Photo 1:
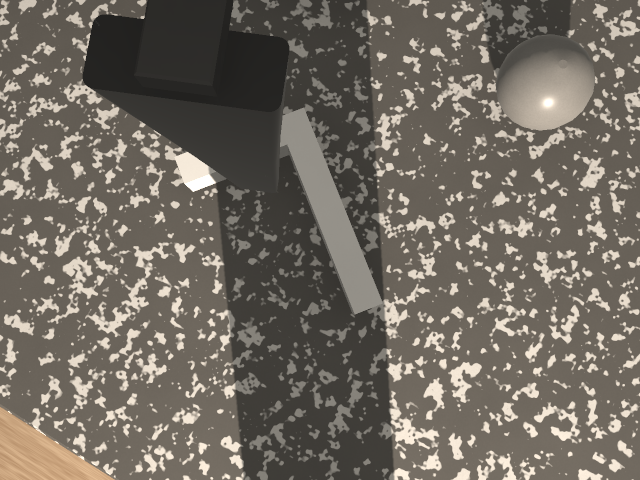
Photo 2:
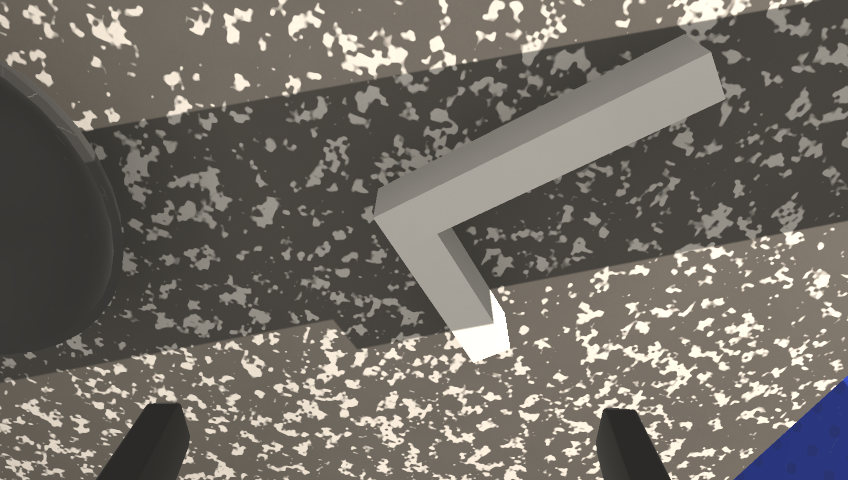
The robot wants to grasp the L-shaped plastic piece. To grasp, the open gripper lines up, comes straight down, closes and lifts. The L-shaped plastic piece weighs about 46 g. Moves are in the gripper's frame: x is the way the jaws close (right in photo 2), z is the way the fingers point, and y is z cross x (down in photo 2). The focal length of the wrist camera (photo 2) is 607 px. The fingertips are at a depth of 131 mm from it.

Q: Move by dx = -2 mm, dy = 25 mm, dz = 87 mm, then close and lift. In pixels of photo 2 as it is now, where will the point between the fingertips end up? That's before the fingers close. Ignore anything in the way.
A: (403, 280)

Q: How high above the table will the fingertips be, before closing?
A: 12 mm

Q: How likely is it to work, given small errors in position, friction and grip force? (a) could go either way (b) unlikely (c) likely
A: c
